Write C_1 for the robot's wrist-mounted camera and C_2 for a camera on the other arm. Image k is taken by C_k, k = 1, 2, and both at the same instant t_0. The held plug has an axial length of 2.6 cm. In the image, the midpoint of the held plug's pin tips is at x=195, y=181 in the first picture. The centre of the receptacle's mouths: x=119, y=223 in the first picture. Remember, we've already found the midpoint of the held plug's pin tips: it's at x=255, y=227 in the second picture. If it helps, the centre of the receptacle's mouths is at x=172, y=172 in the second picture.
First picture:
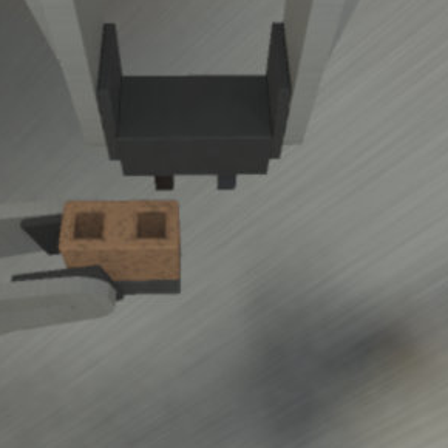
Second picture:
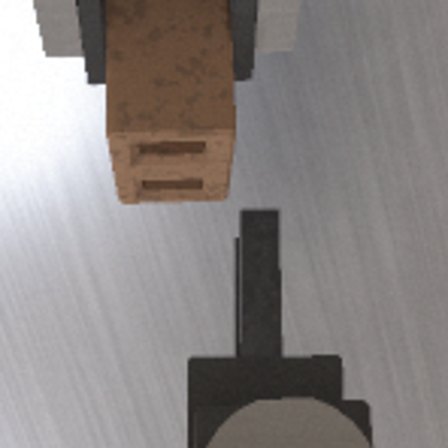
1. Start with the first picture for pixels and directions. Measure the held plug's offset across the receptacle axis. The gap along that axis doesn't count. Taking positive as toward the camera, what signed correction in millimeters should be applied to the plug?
+6 mm
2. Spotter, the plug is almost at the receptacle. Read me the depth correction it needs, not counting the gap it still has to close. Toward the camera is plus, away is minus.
+6 mm
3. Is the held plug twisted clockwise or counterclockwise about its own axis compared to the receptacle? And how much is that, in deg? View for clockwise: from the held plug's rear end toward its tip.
0 degrees
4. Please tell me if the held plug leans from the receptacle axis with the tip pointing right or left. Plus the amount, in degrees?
0 degrees
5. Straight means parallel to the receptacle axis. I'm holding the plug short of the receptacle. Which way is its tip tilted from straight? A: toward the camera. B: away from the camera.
B
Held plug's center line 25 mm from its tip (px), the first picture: x=194, y=108
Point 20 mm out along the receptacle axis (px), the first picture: x=108, y=167
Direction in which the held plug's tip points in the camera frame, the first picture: [-0.01, 0.57, 0.82]
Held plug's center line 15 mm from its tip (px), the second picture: x=257, y=387
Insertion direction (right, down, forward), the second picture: [-0.04, -0.92, 0.39]
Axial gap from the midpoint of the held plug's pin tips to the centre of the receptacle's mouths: 2 mm
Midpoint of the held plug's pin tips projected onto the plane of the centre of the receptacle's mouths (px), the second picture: x=254, y=208
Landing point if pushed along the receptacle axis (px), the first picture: x=195, y=186
